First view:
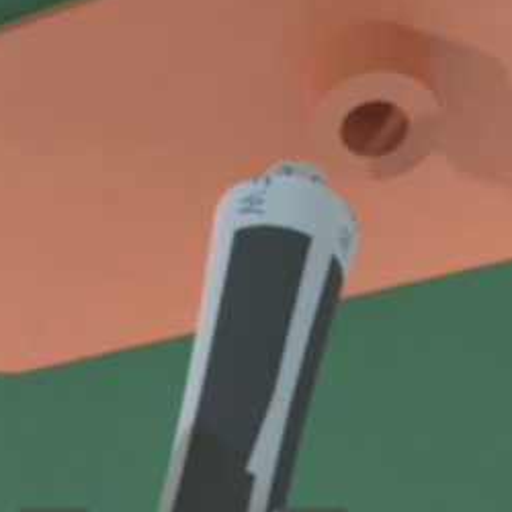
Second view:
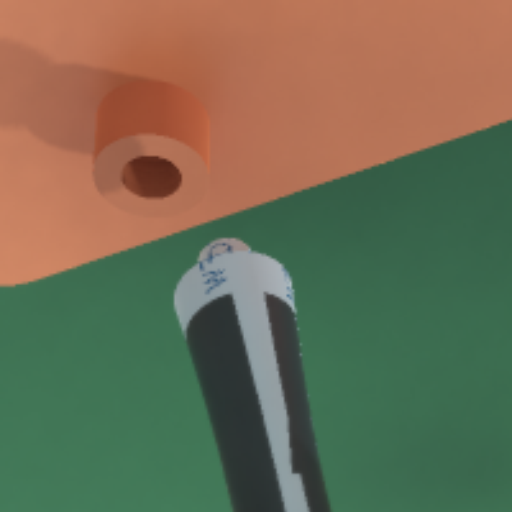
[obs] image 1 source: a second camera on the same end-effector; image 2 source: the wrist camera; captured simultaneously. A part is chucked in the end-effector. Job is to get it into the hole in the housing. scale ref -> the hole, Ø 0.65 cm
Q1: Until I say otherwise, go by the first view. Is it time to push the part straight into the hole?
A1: No. Tilt the part's rear end 10 degrees to the right and 2 degrees toward the viewer, pivoting on its tip. Move the part 7.4 mm to the right and 2.9 mm away from the viewer. Then guide it straight in.
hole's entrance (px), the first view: [374, 129]
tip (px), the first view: [295, 184]
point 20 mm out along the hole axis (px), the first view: [387, 281]
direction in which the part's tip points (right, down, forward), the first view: [0.21, -0.84, 0.50]
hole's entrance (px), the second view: [151, 177]
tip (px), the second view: [224, 257]
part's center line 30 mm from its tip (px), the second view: [275, 484]
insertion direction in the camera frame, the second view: [-0.05, -0.87, 0.50]
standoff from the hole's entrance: 10.2 mm
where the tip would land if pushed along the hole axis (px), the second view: [224, 186]
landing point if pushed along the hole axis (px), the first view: [294, 111]
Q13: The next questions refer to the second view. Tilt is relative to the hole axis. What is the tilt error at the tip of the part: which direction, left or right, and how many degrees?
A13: Left, 9°
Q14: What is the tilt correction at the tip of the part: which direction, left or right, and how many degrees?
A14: Right, 9°
